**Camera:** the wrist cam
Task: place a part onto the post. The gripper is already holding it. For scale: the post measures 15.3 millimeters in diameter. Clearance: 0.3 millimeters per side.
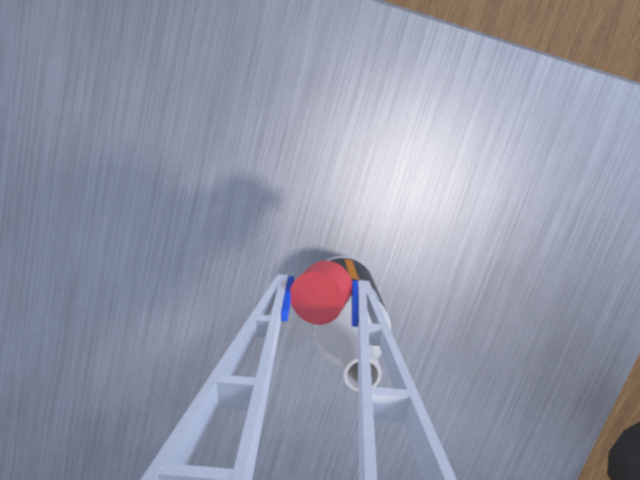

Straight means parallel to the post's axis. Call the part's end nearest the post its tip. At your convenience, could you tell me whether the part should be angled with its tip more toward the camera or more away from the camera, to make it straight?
Toward
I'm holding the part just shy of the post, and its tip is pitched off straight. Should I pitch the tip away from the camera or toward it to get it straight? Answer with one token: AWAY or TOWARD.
TOWARD
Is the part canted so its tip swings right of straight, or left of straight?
Right
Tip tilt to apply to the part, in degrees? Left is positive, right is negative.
+18°
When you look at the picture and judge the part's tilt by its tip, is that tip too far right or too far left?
The tip is too far right.
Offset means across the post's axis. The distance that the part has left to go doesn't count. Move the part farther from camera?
Yes
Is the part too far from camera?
No
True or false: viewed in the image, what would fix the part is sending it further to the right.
True
